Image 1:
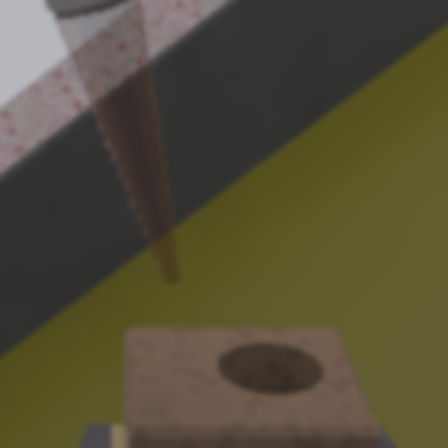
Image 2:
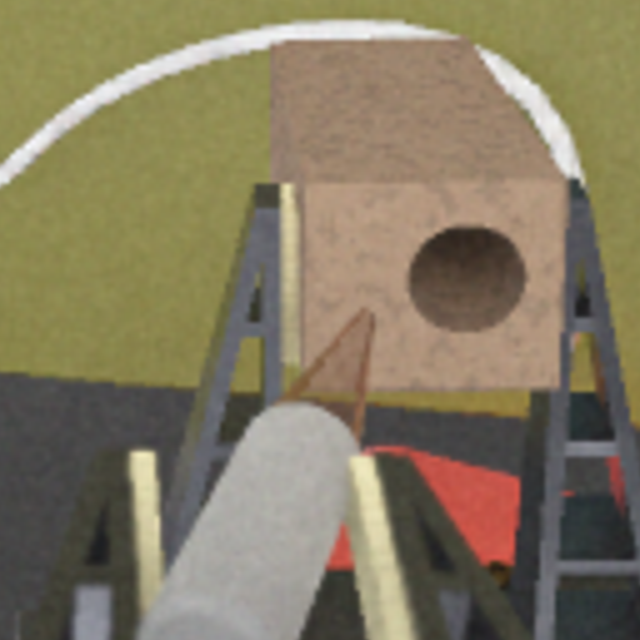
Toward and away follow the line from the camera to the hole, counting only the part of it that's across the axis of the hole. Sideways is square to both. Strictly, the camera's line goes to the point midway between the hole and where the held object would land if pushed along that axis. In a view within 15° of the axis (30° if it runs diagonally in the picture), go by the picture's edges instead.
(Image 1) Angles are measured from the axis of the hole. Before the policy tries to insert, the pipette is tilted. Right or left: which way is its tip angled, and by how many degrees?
Right, 16 degrees
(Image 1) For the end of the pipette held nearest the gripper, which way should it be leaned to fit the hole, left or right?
right
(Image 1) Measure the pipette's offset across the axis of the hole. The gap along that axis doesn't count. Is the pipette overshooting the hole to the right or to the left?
left
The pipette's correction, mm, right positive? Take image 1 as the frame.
12.2 mm
